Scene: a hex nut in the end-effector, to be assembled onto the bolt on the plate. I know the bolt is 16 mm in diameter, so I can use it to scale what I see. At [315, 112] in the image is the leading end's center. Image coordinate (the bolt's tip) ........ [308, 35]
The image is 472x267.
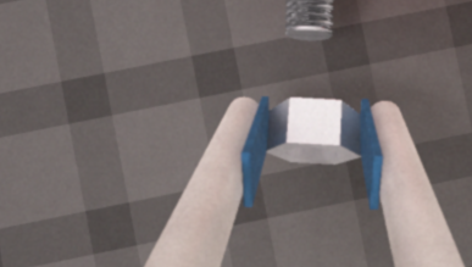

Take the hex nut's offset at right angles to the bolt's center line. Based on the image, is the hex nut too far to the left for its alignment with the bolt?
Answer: No
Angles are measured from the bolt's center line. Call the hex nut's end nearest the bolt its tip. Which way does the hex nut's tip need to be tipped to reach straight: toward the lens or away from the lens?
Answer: Toward the lens, by 15°.
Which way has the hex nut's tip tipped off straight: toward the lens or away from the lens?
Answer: Away from the lens, by 15°.
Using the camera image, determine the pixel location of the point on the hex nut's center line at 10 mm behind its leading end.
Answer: [313, 143]
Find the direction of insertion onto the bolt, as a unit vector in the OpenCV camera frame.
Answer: [0.03, -1.00, 0.03]
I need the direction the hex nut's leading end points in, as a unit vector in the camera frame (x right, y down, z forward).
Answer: [0.05, -0.96, 0.29]
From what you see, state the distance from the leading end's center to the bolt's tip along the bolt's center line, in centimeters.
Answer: 2.51
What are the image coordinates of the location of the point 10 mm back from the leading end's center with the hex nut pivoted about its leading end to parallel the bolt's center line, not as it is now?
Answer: [314, 144]
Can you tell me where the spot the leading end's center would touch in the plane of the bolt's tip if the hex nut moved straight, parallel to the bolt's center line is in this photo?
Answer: [317, 33]
